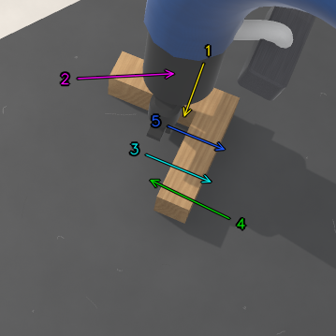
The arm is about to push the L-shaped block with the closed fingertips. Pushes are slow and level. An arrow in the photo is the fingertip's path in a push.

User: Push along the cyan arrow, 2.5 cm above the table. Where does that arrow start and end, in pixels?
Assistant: From (146, 154) to (210, 181)

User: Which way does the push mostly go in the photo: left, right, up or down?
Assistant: right

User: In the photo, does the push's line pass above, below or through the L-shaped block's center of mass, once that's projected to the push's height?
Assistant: Below it

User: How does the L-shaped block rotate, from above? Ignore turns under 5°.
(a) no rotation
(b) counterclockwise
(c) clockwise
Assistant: b
